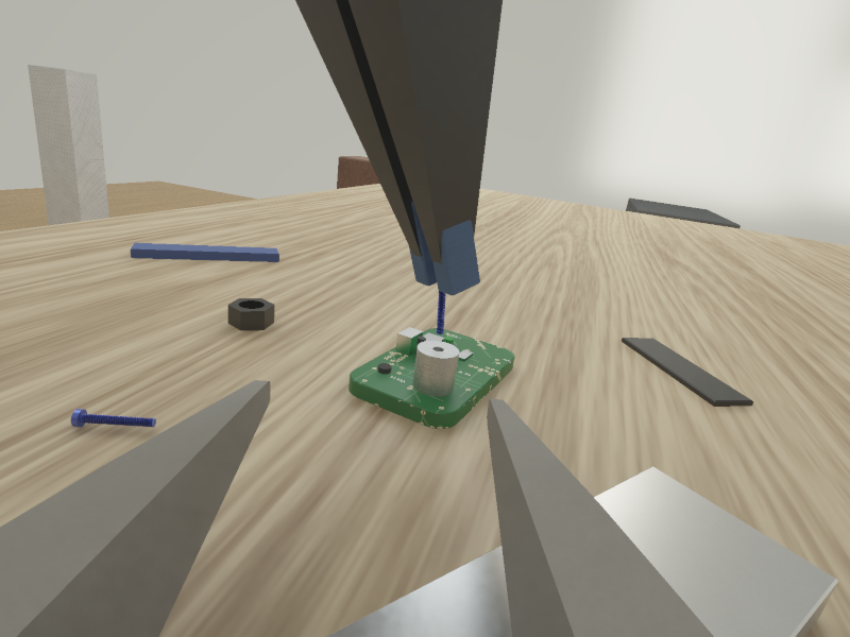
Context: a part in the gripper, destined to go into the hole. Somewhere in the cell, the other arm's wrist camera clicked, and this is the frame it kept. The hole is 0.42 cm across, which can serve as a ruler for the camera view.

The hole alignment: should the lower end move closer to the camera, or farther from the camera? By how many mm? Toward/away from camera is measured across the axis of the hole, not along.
0.2 mm closer
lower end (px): [440, 333]
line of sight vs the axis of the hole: 67°
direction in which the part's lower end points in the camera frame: [-0.04, 0.95, 0.31]
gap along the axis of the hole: 6.5 mm
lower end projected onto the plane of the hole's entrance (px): [437, 348]
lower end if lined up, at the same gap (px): [440, 333]
